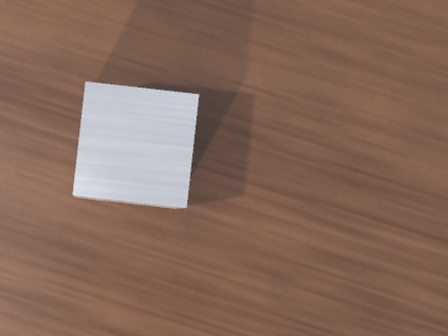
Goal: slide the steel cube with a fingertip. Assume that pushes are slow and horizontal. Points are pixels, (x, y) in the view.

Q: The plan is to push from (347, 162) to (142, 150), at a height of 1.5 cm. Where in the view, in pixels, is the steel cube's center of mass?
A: (133, 149)

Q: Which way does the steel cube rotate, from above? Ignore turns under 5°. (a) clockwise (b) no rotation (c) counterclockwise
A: b
